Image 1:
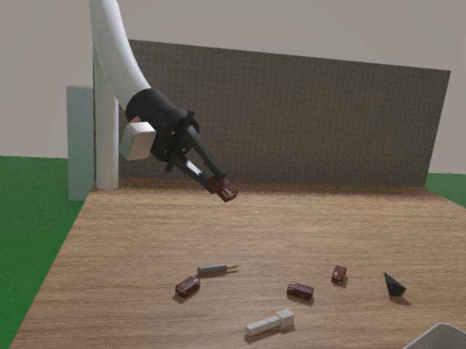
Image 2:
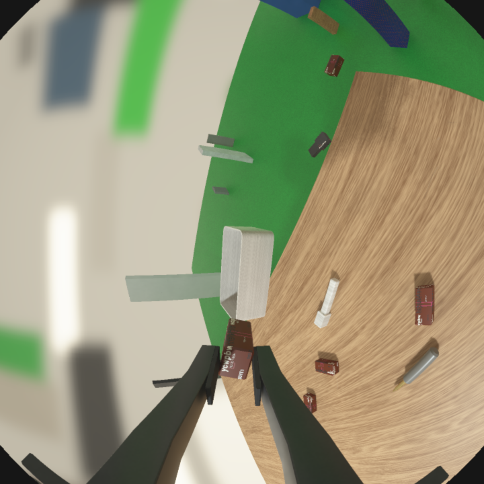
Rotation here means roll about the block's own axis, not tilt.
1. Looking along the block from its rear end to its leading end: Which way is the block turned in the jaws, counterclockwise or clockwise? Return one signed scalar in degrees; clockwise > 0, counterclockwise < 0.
+12
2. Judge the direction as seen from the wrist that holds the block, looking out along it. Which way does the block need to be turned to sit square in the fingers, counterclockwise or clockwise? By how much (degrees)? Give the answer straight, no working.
counterclockwise, 12 degrees
